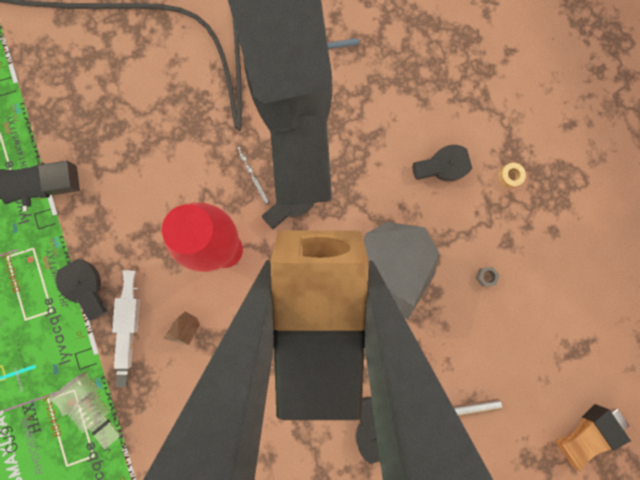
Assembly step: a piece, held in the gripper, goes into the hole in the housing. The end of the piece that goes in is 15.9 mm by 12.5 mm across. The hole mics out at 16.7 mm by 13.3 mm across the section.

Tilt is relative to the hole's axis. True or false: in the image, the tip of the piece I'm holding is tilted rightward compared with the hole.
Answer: True
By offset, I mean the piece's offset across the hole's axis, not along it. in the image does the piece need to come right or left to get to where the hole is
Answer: right
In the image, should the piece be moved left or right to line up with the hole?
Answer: Right
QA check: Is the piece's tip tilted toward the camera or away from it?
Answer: The tip is tilted 13° toward the camera.
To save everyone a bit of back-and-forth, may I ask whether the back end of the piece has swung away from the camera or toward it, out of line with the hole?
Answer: Away
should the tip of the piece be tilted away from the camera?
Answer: yes
